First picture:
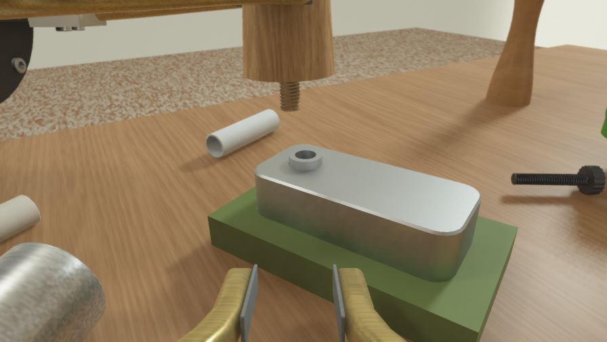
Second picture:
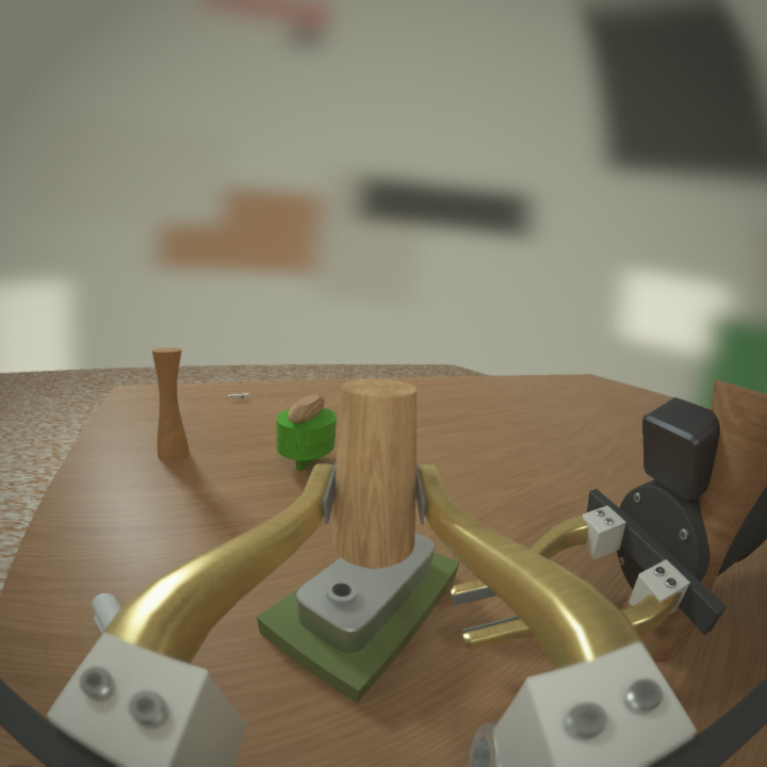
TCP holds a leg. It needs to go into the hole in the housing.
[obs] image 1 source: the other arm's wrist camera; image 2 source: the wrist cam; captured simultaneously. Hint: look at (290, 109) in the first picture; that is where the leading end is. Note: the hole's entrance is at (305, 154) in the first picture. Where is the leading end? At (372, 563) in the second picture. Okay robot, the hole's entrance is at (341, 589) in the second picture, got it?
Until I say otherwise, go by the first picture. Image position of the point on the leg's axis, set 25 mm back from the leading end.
(286, 16)
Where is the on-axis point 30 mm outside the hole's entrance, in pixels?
(304, 62)
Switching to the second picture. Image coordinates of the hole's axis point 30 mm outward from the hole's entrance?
(345, 527)
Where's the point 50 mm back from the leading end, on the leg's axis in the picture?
(378, 419)
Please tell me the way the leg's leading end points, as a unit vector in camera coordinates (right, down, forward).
[-0.04, 0.97, 0.23]
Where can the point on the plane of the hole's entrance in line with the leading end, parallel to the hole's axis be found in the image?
(368, 599)
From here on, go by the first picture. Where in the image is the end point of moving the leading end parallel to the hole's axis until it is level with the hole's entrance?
(292, 167)
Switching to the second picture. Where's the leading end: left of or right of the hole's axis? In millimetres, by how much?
right, 10 mm
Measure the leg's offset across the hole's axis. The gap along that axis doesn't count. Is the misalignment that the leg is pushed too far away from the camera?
No
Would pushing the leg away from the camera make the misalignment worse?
No
